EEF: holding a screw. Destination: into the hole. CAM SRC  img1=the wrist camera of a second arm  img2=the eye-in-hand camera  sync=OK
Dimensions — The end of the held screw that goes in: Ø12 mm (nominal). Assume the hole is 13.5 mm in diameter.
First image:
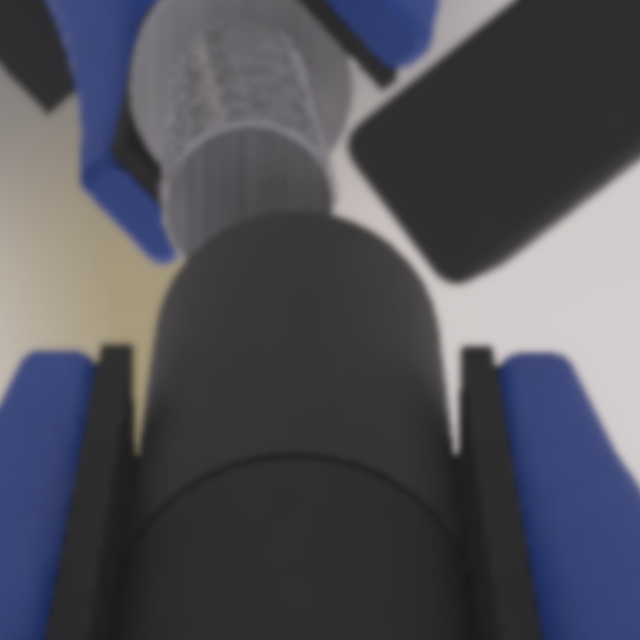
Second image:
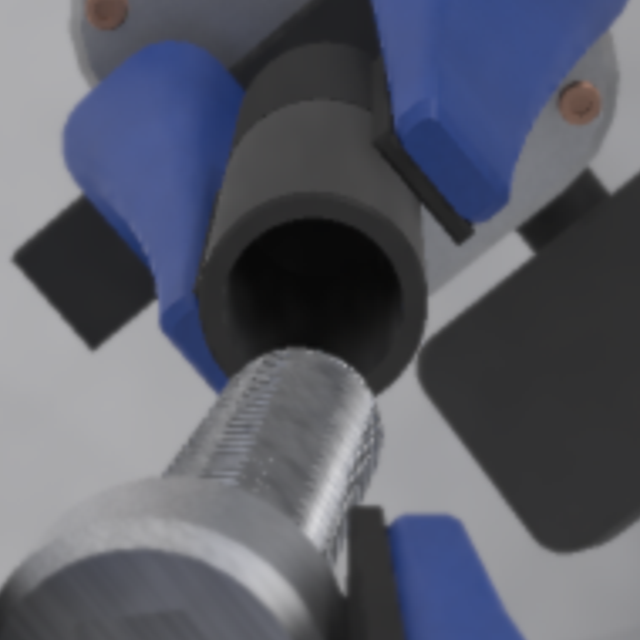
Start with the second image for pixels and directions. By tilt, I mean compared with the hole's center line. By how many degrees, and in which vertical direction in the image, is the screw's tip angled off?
4° down
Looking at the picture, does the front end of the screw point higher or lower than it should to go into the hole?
lower
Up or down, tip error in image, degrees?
Down 4°
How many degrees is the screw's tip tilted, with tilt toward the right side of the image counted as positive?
6°
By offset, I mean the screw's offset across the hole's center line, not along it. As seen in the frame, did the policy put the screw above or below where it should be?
Below
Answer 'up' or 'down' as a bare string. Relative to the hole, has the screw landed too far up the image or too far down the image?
down
